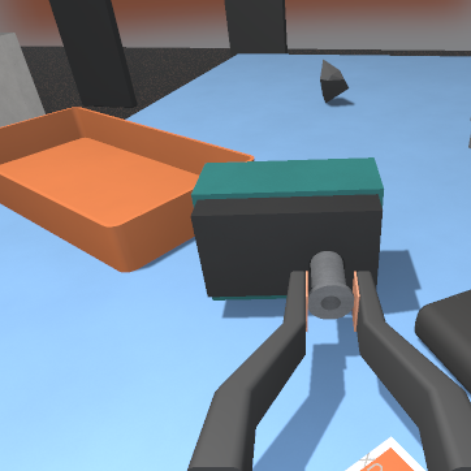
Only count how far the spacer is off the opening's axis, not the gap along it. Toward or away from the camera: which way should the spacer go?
Away from the camera

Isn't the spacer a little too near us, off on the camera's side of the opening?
Yes

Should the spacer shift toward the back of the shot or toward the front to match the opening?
Toward the back

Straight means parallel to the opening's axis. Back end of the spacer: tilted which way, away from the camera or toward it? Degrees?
Away from the camera, 5°

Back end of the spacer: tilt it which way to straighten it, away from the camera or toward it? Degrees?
Toward the camera, 5°
